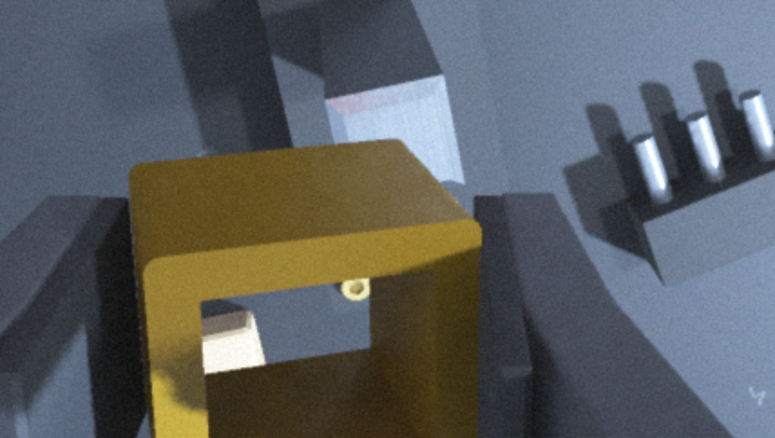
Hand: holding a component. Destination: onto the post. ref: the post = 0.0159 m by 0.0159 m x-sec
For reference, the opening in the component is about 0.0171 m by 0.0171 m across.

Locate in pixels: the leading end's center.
(276, 276)

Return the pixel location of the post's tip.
(397, 148)

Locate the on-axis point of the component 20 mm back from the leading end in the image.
(322, 386)

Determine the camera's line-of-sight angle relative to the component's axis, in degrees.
26°

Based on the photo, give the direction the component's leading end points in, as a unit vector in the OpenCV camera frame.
[-0.31, -0.26, 0.91]

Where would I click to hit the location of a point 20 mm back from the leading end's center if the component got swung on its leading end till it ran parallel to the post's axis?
(271, 397)

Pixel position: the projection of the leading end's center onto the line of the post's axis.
(437, 314)

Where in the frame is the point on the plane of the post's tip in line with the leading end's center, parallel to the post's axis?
(283, 118)

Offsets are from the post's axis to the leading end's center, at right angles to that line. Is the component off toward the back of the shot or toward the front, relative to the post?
Toward the front

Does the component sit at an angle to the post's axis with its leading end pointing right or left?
Left

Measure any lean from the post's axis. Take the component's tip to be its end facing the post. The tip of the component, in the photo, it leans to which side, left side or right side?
left

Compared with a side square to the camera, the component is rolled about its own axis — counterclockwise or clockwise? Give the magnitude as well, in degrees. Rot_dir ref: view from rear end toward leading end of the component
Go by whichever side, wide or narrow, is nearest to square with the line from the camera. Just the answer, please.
Clockwise, 18°

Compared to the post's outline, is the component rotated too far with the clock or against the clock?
with

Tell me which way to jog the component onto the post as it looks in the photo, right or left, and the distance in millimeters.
Right, 14.3 millimeters

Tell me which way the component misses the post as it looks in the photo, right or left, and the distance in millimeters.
Left, 14.3 millimeters
